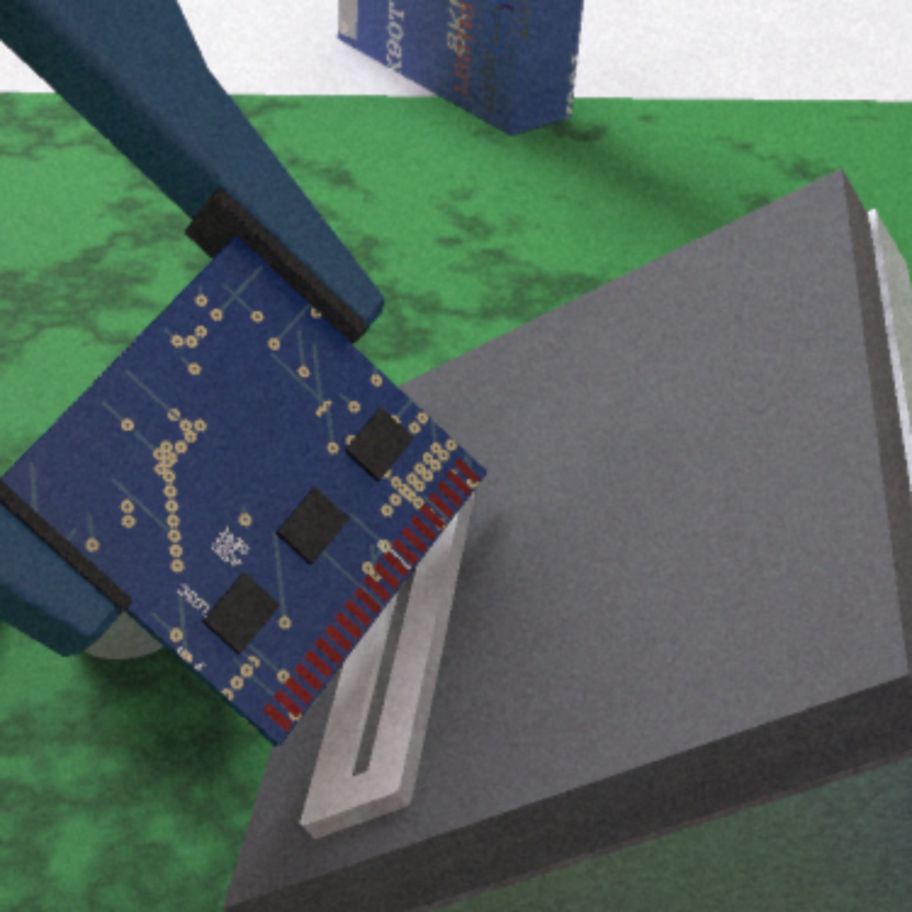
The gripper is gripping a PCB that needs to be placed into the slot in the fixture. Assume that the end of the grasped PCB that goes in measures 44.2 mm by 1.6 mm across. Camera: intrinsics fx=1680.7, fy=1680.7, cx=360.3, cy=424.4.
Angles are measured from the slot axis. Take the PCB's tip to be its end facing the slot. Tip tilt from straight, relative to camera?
17° toward the camera.
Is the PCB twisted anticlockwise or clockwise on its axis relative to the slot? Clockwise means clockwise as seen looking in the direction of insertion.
clockwise
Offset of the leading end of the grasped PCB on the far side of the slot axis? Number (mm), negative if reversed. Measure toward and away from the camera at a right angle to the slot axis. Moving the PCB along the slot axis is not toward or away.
2.1
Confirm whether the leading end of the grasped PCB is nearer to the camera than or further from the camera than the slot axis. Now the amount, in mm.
further, 2.1 mm
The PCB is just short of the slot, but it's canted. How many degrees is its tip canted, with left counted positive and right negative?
-8°
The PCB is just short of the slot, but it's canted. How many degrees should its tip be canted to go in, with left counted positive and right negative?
+8°
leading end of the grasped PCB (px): x=387, y=602
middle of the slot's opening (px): x=391, y=632
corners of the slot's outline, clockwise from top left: x=412, y=520, x=426, y=514, x=364, y=769, x=349, y=774
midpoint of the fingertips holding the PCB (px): x=238, y=474
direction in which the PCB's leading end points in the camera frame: [0.73, 0.68, 0.10]
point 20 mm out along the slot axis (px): x=291, y=510
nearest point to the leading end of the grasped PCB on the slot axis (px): x=380, y=619
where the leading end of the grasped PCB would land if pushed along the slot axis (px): x=398, y=616
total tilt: 19 degrees
